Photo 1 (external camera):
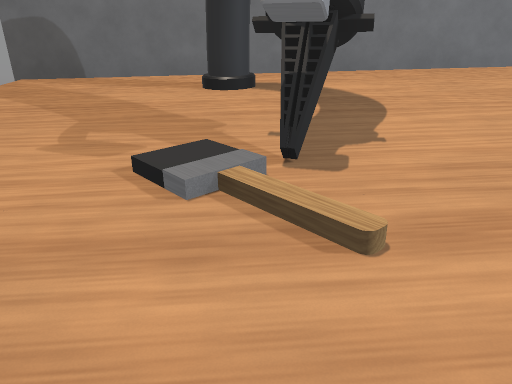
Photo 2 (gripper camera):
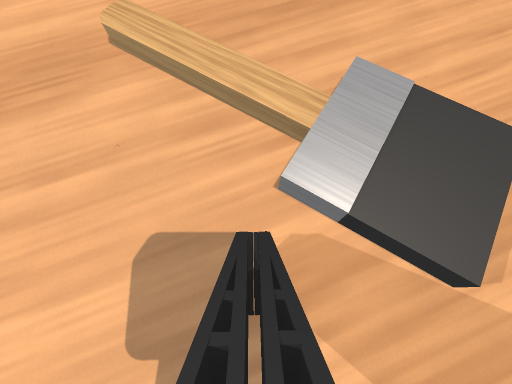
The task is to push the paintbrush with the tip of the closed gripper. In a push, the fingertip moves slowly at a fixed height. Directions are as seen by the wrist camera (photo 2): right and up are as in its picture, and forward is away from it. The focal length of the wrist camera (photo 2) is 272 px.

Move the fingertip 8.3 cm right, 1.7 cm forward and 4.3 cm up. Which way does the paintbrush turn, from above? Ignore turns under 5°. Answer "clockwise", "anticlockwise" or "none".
anticlockwise

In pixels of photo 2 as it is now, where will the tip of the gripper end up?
(461, 135)

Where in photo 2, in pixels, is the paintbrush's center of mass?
(327, 125)
